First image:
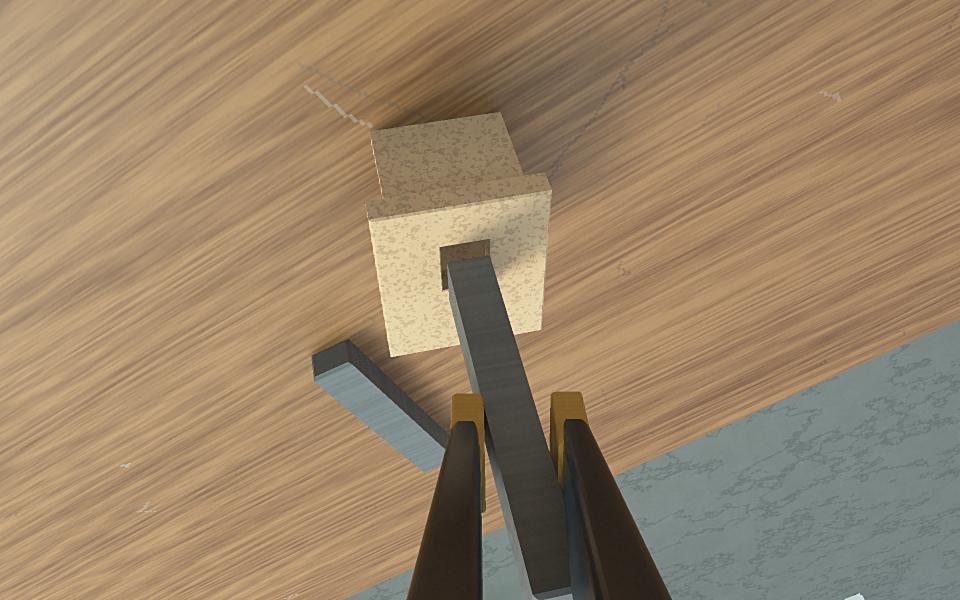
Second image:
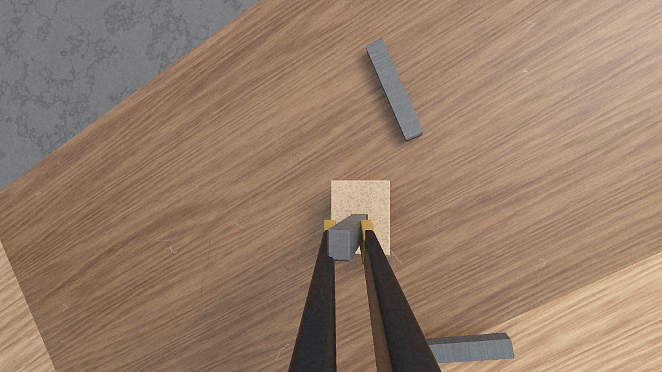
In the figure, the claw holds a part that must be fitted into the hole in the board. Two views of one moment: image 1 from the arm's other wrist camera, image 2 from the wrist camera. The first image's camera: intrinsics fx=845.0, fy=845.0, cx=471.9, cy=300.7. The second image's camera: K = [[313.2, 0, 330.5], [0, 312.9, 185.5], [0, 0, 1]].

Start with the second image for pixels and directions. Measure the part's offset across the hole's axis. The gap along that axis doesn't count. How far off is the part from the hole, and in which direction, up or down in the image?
0.7 mm up
